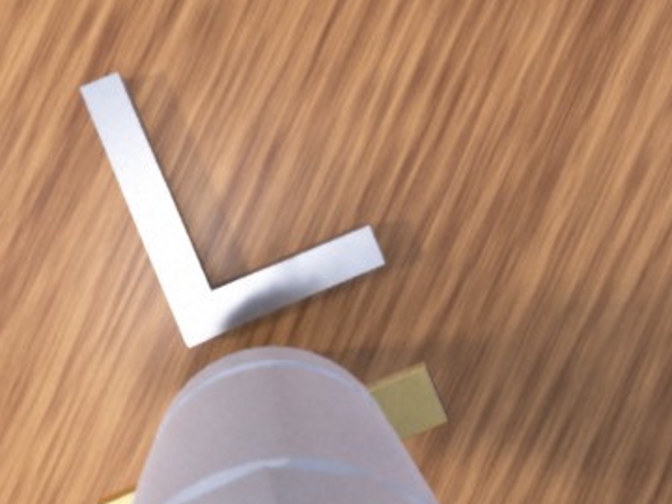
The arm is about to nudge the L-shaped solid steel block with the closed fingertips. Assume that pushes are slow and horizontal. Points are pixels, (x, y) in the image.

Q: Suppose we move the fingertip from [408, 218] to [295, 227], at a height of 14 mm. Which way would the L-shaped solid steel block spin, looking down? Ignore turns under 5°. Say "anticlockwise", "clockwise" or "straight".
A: straight
